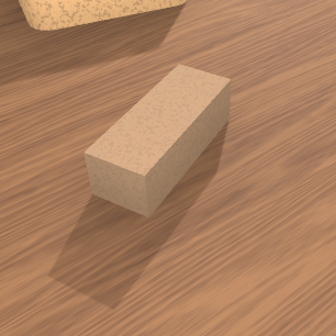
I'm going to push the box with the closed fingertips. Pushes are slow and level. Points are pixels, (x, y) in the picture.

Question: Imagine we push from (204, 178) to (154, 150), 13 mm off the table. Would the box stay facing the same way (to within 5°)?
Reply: No.
